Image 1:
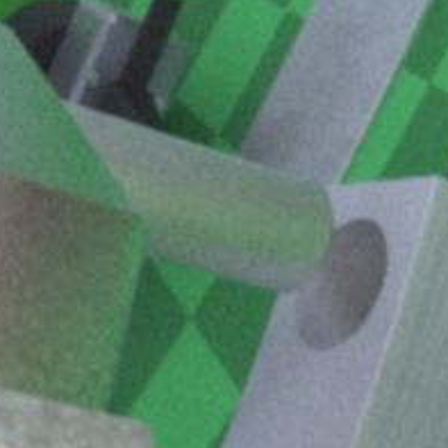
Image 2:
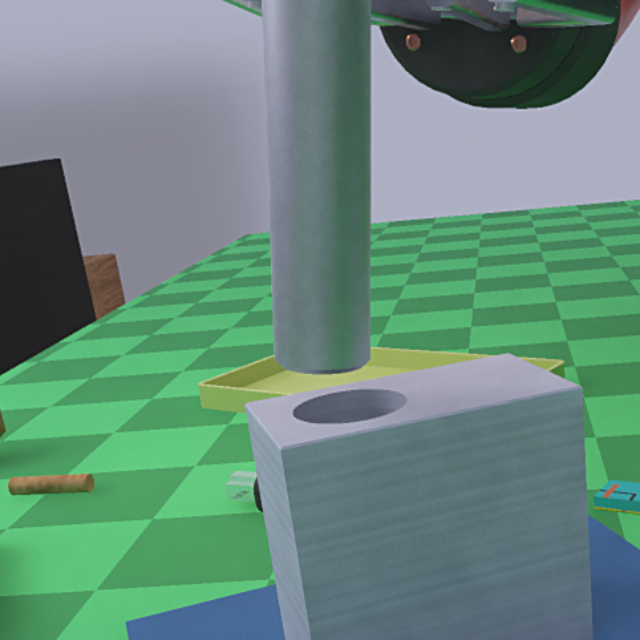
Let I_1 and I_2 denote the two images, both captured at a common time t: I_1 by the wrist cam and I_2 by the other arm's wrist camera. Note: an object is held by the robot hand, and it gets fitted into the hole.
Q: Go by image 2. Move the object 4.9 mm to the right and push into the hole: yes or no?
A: No. Tilt the object's rear end 7 degrees to the left, pivoting on its tip. Then make that move, and guide it straight in.
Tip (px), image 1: (304, 239)
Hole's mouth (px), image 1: (340, 283)
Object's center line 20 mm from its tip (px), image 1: (216, 213)
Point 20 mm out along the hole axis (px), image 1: (261, 249)
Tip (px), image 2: (322, 363)
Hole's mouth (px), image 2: (349, 405)
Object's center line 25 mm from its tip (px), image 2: (320, 253)
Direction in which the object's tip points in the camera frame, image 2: [-0.03, 0.93, 0.36]
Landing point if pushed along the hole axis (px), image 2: (329, 409)
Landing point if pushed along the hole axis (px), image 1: (347, 258)
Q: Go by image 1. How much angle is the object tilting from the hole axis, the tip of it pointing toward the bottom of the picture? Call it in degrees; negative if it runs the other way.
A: -7
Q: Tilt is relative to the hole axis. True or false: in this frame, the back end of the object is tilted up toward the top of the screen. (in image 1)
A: False
